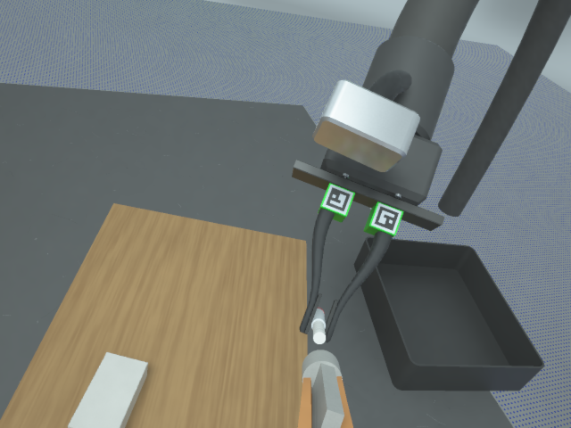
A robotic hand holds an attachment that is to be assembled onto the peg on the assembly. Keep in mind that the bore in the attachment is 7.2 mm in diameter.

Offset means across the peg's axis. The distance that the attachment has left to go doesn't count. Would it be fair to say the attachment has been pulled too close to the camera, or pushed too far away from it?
pulled
